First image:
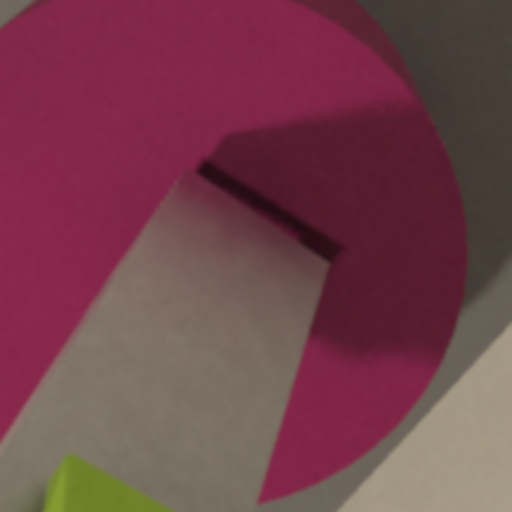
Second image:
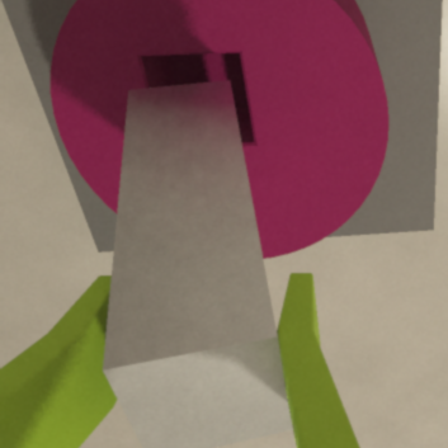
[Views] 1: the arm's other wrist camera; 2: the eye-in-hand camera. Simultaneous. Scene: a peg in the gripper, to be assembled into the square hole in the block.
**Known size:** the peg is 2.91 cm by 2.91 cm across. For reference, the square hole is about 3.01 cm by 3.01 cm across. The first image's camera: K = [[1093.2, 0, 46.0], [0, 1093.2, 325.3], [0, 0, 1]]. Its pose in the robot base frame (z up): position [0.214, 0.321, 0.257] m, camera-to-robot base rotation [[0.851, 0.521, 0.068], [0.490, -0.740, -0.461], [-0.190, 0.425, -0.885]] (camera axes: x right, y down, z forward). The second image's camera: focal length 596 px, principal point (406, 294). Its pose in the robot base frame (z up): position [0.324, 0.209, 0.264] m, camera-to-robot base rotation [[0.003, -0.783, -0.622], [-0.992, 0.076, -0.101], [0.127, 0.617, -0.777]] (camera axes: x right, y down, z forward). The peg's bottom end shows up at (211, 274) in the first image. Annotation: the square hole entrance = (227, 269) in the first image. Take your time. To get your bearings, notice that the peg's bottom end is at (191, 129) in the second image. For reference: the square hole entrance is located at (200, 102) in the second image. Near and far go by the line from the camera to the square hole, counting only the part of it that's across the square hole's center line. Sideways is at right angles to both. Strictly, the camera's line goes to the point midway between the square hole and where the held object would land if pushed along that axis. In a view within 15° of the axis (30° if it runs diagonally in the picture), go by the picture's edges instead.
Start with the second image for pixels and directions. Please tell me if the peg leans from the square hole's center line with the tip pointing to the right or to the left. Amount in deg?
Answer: left, 11°
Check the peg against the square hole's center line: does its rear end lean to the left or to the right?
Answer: right
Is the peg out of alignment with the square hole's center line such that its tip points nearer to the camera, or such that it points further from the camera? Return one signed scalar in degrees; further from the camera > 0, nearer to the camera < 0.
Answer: 0
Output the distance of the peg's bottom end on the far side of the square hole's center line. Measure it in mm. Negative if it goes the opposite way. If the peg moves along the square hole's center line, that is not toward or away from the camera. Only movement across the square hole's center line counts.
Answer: 4
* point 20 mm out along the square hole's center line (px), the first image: (222, 313)
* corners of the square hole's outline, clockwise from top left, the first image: (204, 161), (343, 249), (248, 368), (117, 287)
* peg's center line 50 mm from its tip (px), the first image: (132, 435)
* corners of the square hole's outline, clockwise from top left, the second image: (140, 56), (239, 53), (254, 143), (164, 147)
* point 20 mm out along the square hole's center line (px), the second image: (191, 126)
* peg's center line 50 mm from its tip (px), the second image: (197, 221)
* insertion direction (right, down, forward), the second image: [-0.13, -0.62, 0.78]
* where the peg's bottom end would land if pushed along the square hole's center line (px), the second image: (196, 114)
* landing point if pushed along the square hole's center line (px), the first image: (215, 249)
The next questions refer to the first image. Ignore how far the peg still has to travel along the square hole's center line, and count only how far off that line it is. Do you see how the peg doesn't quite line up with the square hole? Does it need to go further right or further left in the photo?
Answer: It needs to go further right.
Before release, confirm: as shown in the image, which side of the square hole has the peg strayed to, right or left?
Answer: Left
